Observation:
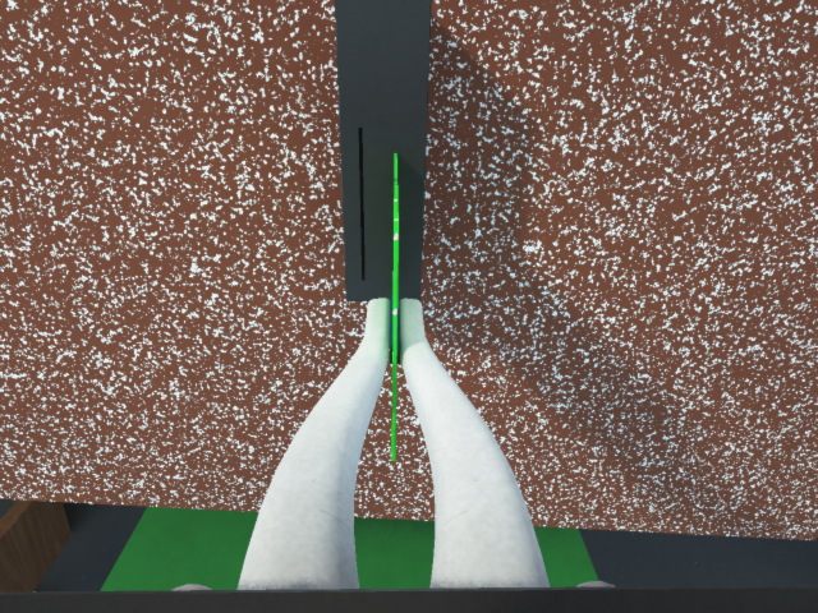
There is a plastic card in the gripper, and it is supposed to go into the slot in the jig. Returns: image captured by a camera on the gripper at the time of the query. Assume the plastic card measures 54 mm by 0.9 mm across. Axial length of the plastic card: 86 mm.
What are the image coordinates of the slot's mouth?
(362, 209)

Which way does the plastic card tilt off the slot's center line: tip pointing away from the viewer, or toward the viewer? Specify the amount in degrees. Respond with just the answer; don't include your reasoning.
0.0°

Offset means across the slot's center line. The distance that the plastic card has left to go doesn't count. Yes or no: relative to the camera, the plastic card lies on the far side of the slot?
Yes

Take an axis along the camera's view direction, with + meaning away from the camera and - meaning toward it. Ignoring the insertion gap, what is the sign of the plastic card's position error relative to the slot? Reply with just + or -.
+

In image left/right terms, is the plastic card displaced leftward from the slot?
No

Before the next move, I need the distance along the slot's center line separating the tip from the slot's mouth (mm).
0.2 mm

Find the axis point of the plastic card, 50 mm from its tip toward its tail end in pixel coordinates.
(394, 287)

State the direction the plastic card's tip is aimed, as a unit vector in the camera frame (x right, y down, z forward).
[-0.02, -0.44, 0.90]

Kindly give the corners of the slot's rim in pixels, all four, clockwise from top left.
(358, 131), (362, 131), (365, 277), (361, 277)

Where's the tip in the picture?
(394, 230)
